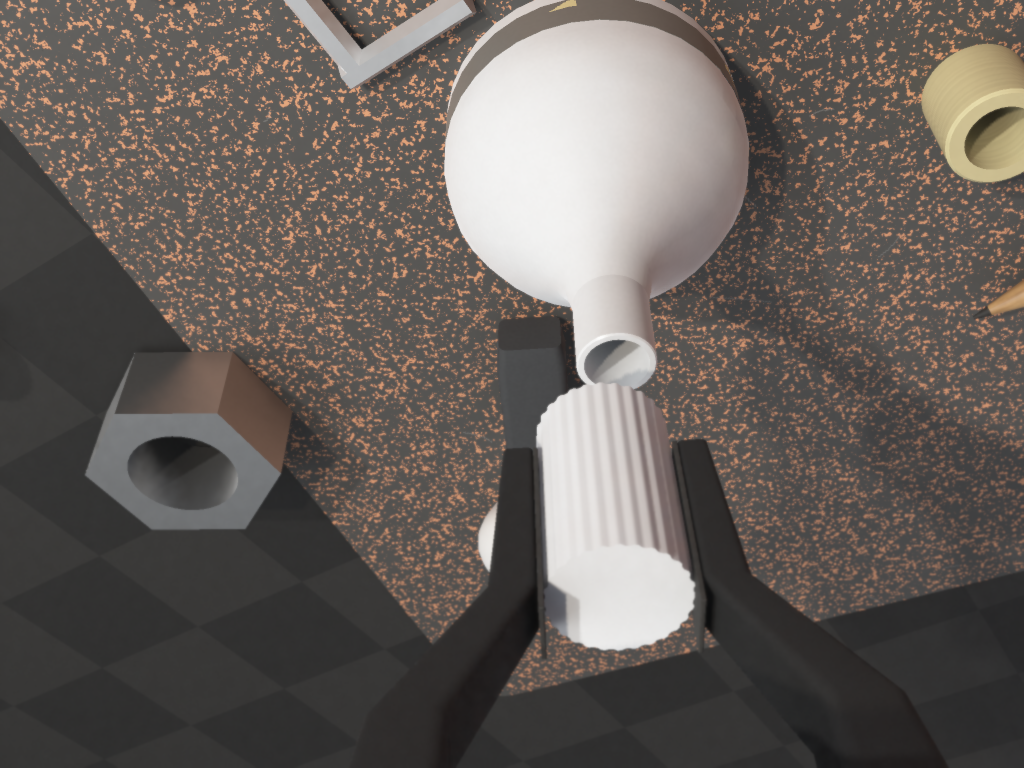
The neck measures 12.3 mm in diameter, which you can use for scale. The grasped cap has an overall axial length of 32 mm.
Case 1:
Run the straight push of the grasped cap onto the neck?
Not yet. Tilt the grasped cap's tail end 6 degrees farther from the camera, pivoting on its leading end. Shift the grasped cap 3.3 mm right and 0.6 mm closer to the camera. Then slide it straight on.
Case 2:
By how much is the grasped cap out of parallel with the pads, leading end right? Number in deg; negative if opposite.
0
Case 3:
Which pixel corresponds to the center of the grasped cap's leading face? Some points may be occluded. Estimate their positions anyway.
(601, 434)
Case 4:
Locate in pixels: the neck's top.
(616, 364)
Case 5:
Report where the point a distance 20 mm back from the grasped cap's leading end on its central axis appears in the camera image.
(611, 531)
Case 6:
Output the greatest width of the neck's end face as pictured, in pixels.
81
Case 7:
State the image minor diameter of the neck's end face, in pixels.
59
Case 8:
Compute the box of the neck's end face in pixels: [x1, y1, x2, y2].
[576, 334, 657, 394]
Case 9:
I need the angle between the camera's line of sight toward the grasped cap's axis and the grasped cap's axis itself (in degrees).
39
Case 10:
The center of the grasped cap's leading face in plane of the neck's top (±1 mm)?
no
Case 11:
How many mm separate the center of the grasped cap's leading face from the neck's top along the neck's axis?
13.9 mm
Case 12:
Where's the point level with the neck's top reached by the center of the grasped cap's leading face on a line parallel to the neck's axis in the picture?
(595, 369)
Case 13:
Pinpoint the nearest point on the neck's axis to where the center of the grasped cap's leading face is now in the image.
(623, 429)
